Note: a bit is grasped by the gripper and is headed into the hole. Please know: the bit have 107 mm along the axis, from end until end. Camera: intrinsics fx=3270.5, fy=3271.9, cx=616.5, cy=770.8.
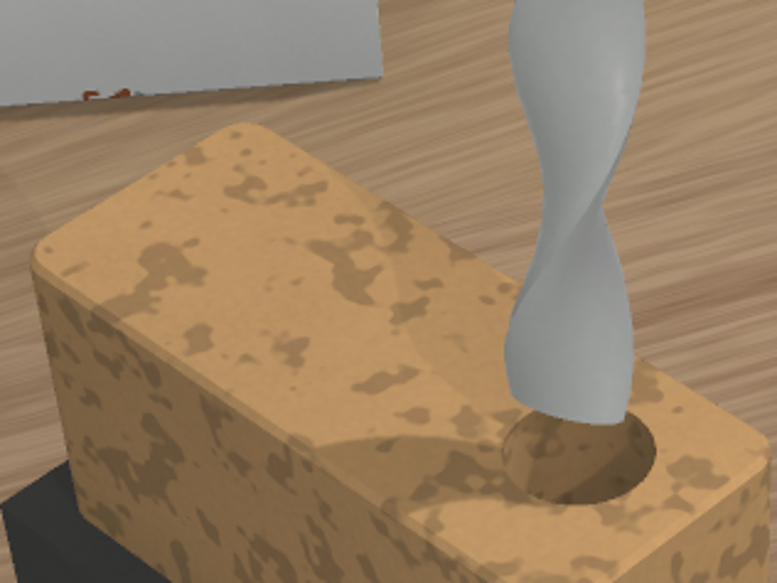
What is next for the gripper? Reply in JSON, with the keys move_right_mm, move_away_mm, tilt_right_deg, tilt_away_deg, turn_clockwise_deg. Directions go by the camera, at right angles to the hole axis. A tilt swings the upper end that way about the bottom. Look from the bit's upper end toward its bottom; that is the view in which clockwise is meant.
{"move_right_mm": 0.7, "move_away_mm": 1.2, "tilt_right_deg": -4, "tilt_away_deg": -15, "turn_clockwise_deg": 0}
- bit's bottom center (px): (567, 405)
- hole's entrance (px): (578, 451)
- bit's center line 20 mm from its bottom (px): (573, 153)
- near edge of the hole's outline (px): (581, 505)
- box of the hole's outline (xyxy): [502, 400, 655, 505]
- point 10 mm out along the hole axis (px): (574, 352)
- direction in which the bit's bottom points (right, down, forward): [-0.03, 0.84, 0.55]
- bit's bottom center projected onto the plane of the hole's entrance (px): (570, 463)
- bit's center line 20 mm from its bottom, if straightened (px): (557, 191)
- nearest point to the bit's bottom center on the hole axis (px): (576, 393)
